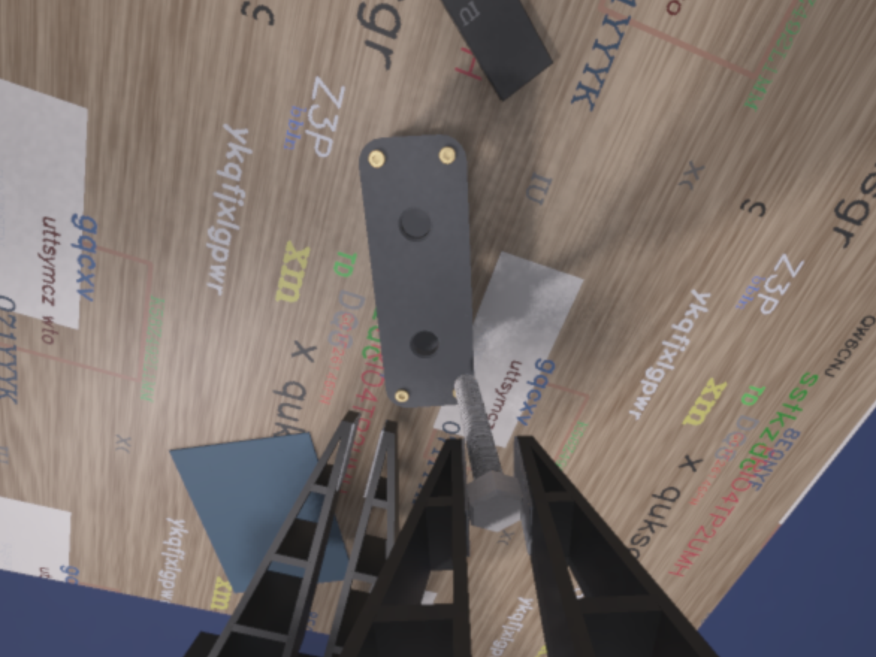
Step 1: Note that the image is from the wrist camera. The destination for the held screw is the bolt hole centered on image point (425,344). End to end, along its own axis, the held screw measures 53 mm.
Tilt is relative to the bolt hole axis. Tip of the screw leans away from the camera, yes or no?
No
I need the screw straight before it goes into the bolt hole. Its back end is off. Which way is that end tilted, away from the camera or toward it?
Away from the camera.
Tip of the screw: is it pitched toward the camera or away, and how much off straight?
Toward, 5.8°
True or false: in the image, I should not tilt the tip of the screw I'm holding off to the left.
True
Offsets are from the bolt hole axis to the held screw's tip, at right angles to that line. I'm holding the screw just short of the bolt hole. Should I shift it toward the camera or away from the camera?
I should shift it toward the camera.
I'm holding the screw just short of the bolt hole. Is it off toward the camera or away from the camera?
It's off away from the camera.
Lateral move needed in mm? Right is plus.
-13.3 mm
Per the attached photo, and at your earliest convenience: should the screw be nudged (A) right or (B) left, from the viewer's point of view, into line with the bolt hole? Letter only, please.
B
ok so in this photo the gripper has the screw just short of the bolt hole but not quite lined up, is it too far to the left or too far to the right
too far to the right
